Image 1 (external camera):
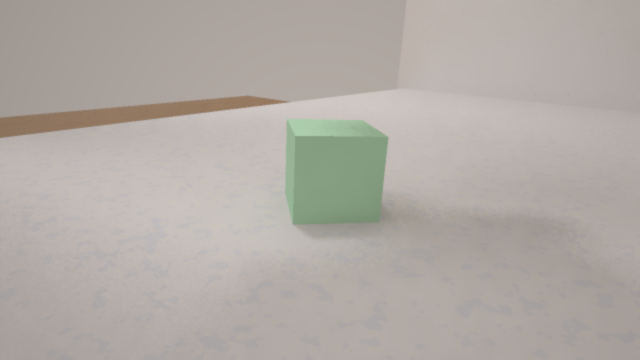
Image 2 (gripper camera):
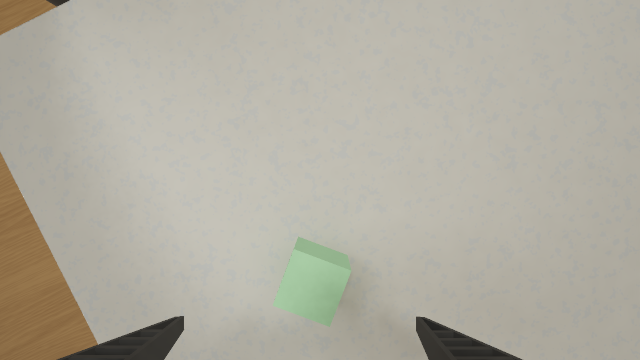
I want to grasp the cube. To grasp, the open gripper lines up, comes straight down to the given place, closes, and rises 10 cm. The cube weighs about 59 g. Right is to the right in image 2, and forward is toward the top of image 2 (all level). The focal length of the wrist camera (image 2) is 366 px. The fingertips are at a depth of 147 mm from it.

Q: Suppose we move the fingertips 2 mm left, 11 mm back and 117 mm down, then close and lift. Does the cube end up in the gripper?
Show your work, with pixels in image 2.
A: Open fingertips: (243, 267) and (372, 267)
Their height above the table: 16 mm
Way in: clear.
The fingers overlap it by 25 mm from their tips.
Width at the pads: 45 mm
Once gripped, the pads press on it about 10° from head-on.
Weight: about 59 g
Center of mass: (312, 278), 8 mm horizontally from the middle of where it's gripped
The pads can hold that.
Answer: Yes.
